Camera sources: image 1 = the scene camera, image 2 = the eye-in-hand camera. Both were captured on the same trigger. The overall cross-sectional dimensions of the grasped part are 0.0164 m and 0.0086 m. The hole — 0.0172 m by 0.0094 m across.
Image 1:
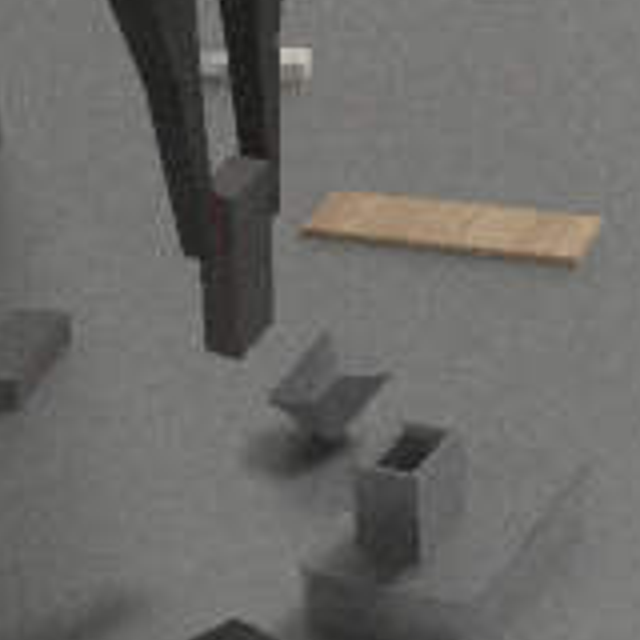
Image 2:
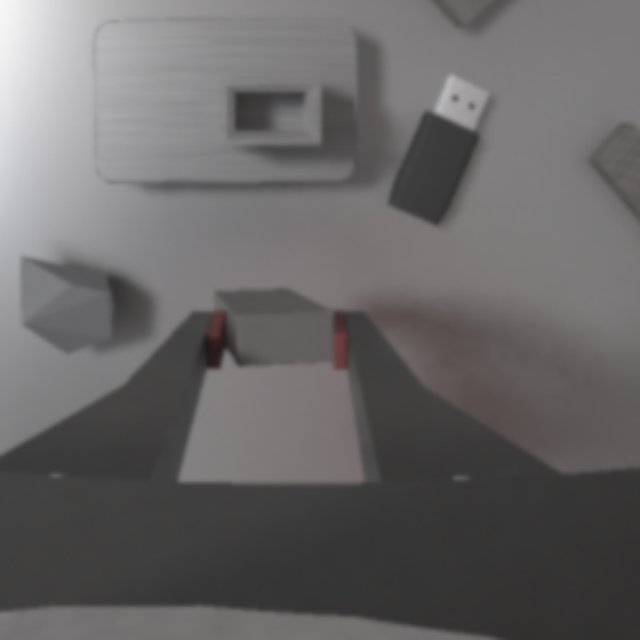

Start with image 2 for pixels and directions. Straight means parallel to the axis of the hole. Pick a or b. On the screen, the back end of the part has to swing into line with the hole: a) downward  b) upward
a

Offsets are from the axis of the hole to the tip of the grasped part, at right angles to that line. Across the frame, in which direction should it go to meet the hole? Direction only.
right

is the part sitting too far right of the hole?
no

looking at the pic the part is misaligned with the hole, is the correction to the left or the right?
to the right

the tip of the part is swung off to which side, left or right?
left

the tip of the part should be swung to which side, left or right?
right

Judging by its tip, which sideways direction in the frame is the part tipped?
Left

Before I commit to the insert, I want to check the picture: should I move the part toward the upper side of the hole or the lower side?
Move it toward the upper side in the picture.

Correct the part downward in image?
No
